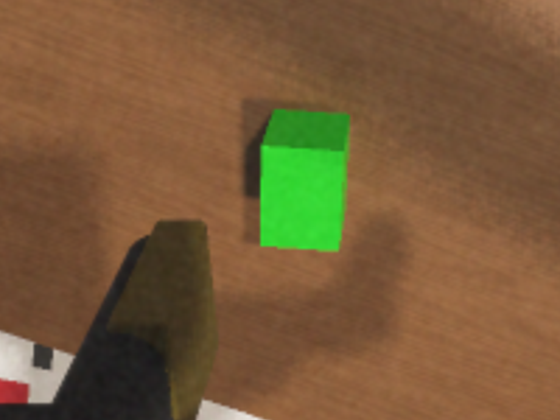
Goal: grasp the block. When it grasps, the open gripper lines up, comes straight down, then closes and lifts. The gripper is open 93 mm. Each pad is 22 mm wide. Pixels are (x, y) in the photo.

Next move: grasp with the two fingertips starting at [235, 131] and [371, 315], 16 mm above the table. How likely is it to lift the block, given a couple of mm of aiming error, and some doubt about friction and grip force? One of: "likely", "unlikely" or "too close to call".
too close to call
